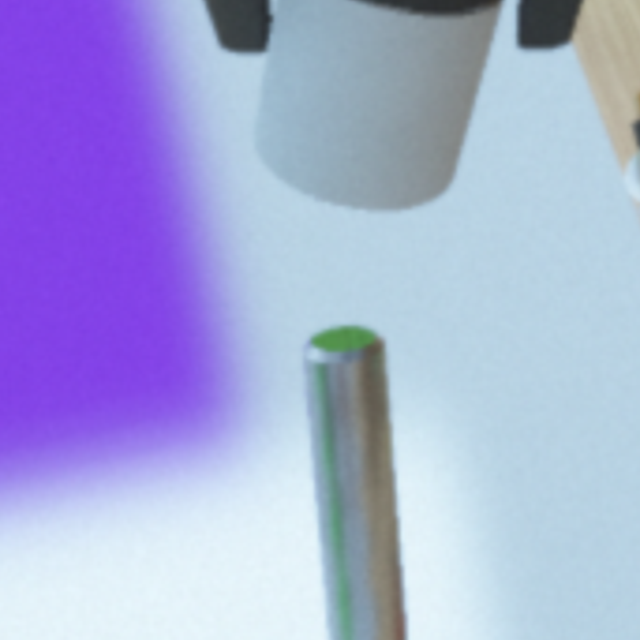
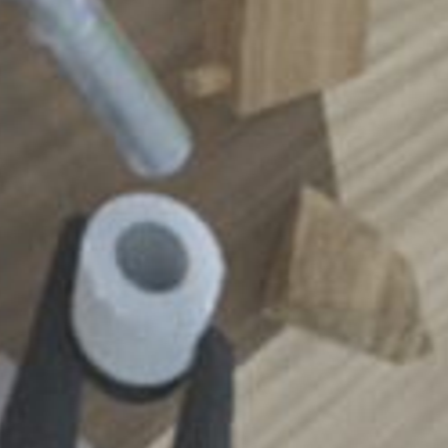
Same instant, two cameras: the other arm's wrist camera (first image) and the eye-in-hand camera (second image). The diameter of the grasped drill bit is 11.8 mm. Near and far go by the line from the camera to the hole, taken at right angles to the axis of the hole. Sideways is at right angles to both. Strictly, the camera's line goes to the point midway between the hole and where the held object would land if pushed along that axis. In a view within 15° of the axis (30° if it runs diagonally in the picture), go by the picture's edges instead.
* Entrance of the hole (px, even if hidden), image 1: (355,150)
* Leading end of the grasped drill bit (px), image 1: (343,338)
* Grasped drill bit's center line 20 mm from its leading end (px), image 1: (354,473)
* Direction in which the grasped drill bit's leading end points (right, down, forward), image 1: [-0.07, -0.99, -0.11]
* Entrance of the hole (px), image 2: (152,256)
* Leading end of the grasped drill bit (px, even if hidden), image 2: (158,147)
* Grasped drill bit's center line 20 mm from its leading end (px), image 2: (117,90)
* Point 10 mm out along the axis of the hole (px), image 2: (158,230)
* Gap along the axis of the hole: 31.7 mm
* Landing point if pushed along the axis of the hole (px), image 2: (138,236)
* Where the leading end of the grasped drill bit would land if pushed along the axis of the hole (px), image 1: (389,151)
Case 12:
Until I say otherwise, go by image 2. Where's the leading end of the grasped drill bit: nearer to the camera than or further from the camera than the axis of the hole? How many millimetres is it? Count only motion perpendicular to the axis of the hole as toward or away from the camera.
3.0 mm further
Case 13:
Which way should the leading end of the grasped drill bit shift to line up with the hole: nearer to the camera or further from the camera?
Nearer
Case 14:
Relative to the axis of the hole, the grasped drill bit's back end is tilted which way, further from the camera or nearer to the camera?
Nearer
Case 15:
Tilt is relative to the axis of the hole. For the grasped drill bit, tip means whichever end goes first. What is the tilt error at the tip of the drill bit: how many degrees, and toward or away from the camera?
11° away from the camera
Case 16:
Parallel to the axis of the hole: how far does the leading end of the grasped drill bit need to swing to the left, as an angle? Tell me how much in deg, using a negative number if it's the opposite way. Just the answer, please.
+24
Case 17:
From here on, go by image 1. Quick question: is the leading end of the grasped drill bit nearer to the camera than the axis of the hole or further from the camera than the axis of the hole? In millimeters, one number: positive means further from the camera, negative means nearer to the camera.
+1.4
